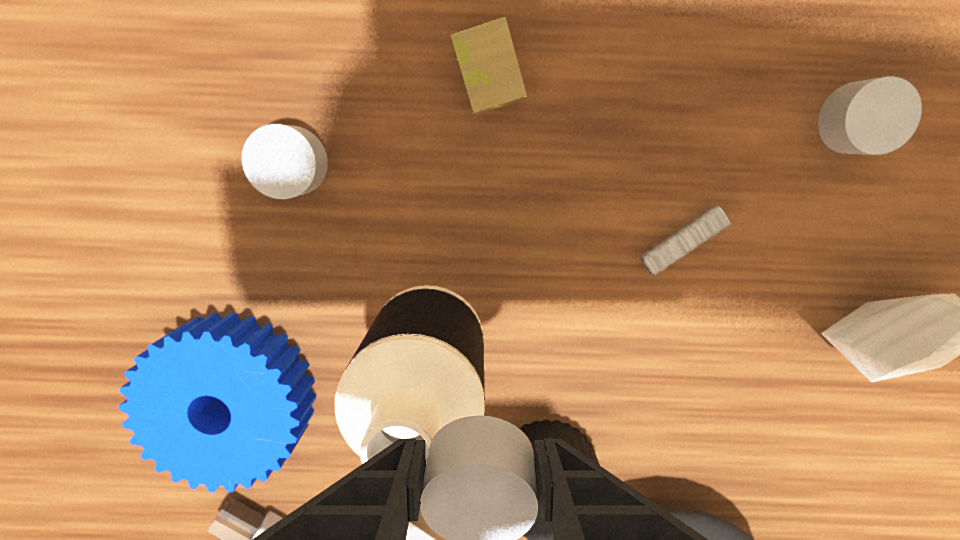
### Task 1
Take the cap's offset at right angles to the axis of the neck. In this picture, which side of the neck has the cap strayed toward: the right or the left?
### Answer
It has strayed toward the right.

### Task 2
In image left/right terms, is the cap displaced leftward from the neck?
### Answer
No

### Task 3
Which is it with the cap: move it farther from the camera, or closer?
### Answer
Move it farther from the camera, 6.2 mm.

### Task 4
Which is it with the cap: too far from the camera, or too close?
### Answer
Too close to the camera, 6.2 mm.

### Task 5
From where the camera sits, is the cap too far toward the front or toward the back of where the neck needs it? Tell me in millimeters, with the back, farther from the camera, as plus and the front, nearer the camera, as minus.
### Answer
-6.2 mm

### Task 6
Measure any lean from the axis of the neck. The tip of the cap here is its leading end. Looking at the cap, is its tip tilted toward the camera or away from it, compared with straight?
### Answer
toward

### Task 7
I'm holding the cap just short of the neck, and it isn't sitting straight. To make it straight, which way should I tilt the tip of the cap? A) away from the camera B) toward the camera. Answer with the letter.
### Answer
A

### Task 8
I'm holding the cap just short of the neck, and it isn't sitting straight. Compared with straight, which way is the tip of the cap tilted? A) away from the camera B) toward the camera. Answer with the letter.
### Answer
B
